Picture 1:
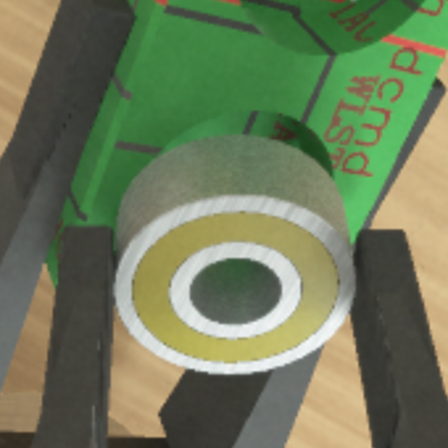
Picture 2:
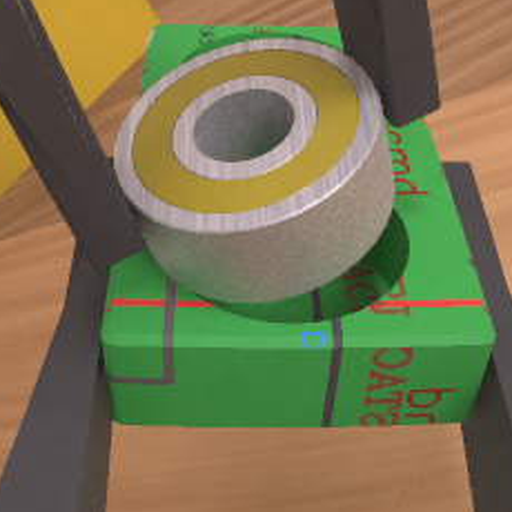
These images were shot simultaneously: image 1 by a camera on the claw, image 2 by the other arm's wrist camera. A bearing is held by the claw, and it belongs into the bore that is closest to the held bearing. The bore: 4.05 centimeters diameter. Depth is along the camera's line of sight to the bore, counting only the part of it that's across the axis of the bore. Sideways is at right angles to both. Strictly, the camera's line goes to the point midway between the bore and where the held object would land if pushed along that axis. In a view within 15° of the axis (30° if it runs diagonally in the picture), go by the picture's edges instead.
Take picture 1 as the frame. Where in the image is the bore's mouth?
(232, 207)
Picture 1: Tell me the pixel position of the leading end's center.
(231, 228)
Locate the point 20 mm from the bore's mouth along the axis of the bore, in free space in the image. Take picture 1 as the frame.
(274, 274)
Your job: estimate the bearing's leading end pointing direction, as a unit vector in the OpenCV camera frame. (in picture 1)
[0.00, -0.62, 0.79]
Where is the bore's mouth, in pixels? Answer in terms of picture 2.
(286, 234)
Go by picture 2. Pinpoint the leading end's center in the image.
(268, 198)
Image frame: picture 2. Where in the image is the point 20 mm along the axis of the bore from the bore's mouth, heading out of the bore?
(293, 131)
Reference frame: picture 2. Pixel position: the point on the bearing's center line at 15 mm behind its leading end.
(245, 130)
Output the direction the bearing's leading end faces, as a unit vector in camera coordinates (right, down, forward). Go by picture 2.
[0.24, 0.70, 0.67]
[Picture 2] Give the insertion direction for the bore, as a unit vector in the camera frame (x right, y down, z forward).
[-0.02, 0.83, 0.56]
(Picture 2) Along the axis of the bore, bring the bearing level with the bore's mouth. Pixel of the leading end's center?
(266, 234)
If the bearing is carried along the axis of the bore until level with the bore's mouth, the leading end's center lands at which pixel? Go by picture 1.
(217, 205)
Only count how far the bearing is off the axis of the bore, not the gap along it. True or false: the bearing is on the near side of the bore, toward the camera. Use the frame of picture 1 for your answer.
True
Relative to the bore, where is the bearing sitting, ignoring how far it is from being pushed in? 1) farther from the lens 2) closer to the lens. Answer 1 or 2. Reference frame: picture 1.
2
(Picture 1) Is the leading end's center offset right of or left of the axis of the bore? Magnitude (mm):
left, 2 mm
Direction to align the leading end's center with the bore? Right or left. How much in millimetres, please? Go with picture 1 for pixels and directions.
right, 2 mm
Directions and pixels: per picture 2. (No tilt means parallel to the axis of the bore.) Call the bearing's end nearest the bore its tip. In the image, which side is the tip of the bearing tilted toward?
Right
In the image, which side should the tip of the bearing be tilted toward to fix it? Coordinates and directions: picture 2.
Left
